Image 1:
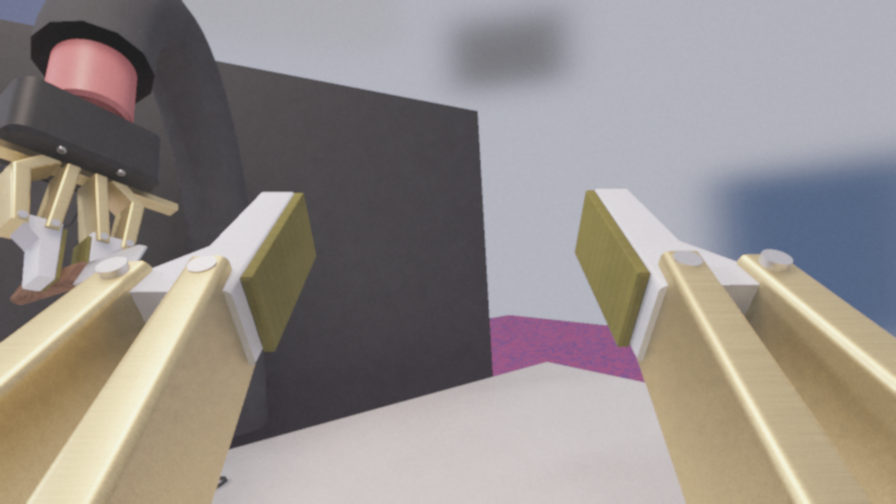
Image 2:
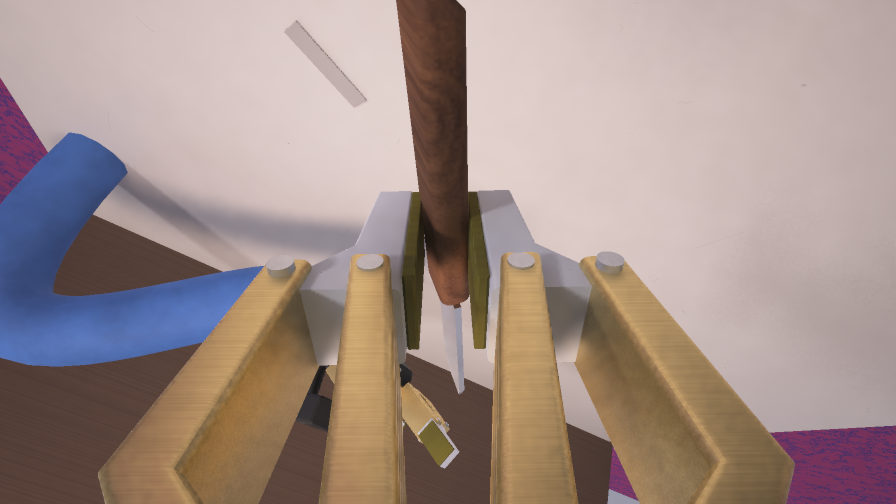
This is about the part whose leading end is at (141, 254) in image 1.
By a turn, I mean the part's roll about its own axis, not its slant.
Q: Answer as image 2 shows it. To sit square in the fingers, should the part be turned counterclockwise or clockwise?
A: clockwise
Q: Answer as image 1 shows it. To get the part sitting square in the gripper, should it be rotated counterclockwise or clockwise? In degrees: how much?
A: counterclockwise, 18°
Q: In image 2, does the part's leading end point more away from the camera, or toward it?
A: away
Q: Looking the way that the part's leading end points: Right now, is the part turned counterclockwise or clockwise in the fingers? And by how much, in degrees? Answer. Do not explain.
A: counterclockwise, 18°
